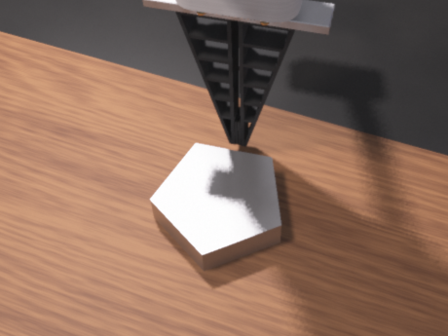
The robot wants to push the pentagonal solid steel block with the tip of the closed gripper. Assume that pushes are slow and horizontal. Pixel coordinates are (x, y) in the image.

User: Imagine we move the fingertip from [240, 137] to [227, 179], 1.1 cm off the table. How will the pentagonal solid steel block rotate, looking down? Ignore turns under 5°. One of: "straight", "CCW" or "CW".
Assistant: straight
